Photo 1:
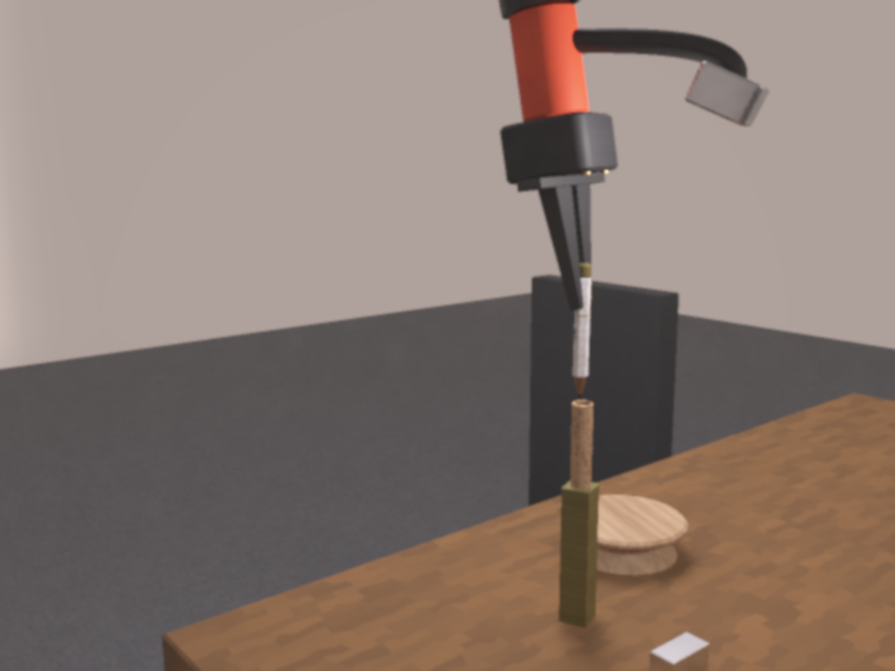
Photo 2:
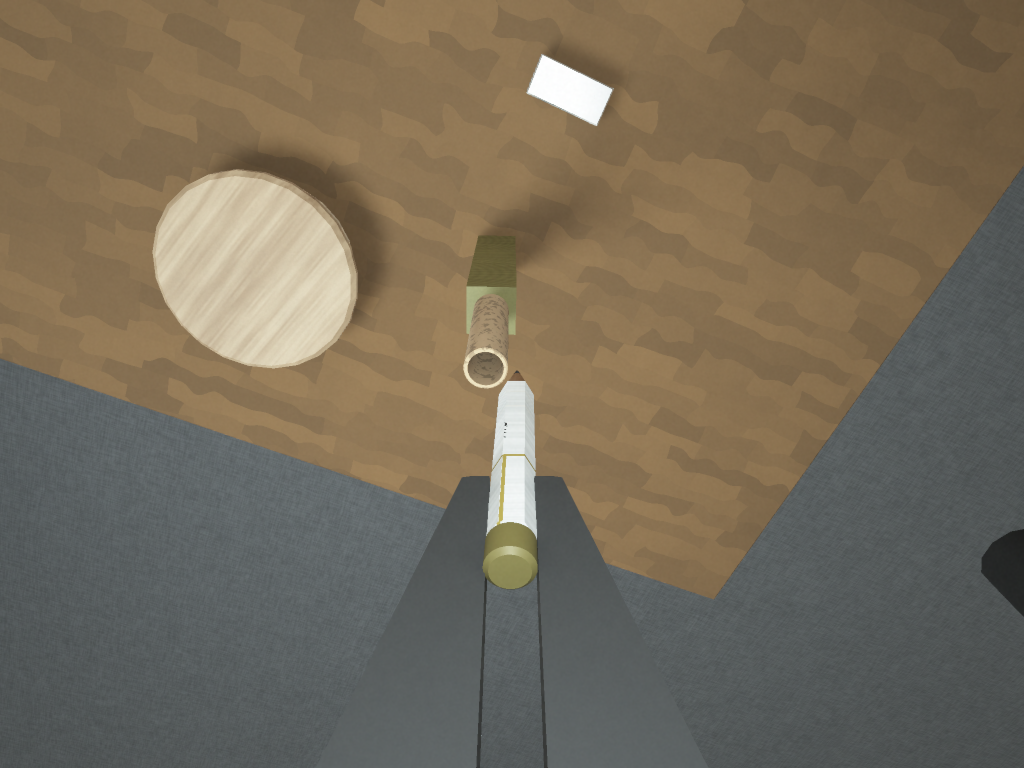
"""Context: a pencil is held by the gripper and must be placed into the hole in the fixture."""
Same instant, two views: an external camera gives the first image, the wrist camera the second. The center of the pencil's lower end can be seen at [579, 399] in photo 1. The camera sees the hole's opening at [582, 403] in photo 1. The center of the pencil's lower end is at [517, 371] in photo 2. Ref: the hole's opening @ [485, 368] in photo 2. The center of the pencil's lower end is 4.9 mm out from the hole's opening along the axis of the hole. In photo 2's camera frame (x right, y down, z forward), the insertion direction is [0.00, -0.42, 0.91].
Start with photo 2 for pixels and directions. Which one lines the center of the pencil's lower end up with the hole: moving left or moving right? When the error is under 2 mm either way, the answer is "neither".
Left
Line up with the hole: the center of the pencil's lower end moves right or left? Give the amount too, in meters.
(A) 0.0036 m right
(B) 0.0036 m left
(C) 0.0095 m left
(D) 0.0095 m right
C
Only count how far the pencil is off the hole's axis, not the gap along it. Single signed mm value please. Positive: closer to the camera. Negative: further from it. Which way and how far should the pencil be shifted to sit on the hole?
-1.5
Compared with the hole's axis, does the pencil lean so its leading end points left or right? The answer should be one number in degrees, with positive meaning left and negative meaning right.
-1.2
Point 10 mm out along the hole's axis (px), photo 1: [583, 388]
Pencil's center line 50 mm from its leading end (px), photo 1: [582, 322]
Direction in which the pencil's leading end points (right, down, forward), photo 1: [-0.01, 0.98, 0.18]
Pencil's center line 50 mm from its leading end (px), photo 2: [514, 460]
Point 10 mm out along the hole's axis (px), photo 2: [484, 382]
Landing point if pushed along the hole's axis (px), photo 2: [517, 365]
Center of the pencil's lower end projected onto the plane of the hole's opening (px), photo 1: [579, 407]
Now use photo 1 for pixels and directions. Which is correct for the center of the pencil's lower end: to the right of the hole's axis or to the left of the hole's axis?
Left
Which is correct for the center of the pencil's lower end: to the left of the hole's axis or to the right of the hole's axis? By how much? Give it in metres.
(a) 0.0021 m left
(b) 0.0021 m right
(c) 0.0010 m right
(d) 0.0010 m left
a
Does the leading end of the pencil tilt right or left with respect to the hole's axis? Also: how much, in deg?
Left, 0.5°
